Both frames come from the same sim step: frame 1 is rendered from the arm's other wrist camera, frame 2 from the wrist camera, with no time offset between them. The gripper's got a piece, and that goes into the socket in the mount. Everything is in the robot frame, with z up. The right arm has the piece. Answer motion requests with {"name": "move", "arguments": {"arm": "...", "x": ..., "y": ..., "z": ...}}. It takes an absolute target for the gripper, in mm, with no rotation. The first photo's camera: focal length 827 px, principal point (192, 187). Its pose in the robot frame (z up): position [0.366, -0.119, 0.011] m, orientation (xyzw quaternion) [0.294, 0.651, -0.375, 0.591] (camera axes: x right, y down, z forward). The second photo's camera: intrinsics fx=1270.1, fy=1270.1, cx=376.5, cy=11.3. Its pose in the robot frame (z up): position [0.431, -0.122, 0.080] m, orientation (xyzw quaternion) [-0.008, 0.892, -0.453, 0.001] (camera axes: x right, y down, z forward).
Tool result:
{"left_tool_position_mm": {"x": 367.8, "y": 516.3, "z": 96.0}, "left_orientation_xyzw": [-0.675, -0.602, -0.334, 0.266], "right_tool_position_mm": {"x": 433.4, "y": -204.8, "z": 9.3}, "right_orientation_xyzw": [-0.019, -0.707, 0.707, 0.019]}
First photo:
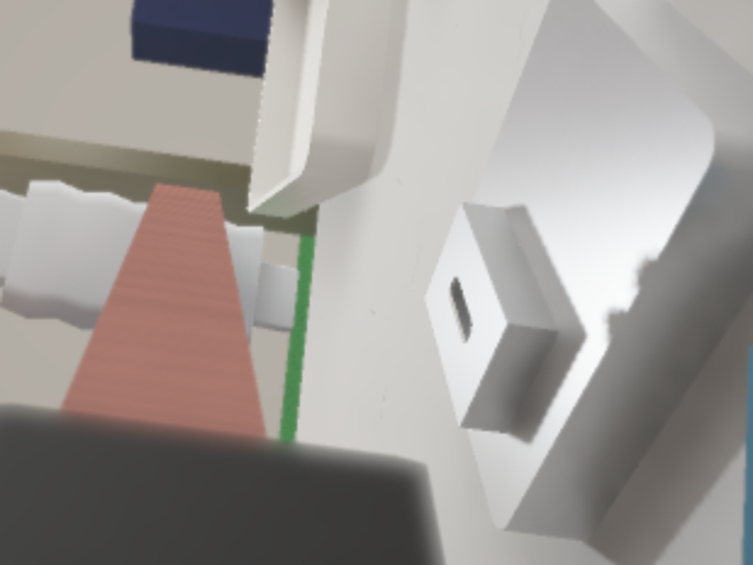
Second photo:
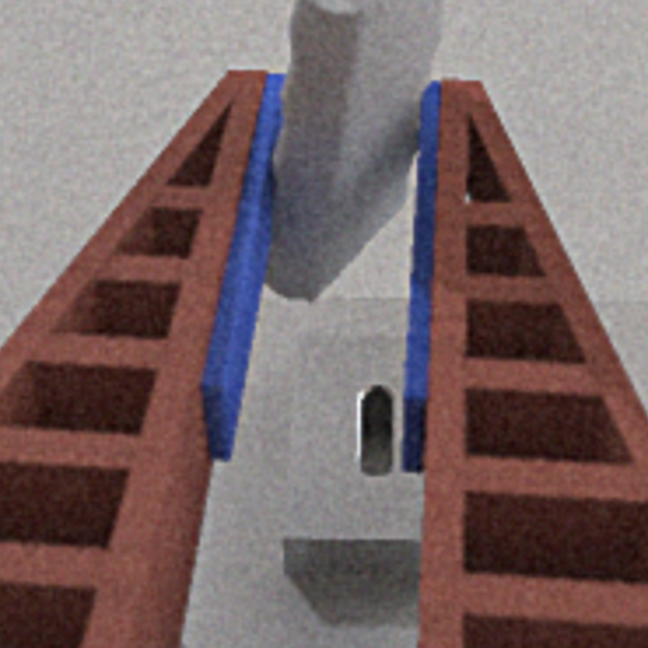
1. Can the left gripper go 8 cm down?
{"name": "move", "arguments": {"arm": "left", "x": 367.8, "y": 516.3, "z": 16.0}}
